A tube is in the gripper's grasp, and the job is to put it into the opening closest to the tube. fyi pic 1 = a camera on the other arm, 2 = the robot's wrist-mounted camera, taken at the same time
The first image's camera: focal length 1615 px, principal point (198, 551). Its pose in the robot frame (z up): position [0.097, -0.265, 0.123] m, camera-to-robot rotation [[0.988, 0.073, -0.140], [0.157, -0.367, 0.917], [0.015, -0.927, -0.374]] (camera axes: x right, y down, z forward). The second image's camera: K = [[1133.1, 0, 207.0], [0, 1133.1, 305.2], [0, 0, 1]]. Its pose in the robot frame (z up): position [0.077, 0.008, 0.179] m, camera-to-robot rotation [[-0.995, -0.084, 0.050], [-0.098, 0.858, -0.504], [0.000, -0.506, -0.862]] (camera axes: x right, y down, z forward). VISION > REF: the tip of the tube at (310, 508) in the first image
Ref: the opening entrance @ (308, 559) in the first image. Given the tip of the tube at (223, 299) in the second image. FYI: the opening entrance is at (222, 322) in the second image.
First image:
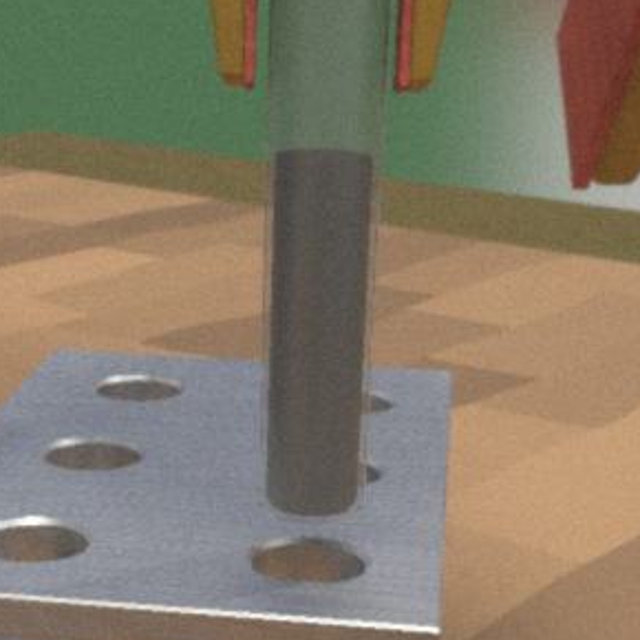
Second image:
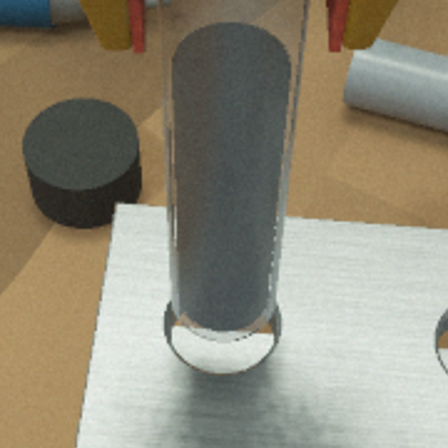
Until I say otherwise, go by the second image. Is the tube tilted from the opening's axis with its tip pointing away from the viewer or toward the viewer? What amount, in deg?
0 degrees
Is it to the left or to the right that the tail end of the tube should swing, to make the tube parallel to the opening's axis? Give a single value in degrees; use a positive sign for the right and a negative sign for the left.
0
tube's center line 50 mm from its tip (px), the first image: (325, 111)
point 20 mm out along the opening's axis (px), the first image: (315, 413)
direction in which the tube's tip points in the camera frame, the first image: [-0.01, 0.93, 0.37]
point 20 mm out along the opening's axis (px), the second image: (224, 241)
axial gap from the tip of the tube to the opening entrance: 7.0 mm
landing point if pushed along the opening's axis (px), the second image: (222, 325)
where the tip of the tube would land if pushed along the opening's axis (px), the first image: (308, 558)
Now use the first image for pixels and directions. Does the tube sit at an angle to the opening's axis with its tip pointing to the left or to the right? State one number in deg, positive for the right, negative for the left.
0
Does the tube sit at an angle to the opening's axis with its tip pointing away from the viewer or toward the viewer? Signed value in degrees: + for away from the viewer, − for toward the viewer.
0
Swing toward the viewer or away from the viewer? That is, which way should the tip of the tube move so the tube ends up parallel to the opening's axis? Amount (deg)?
0 degrees
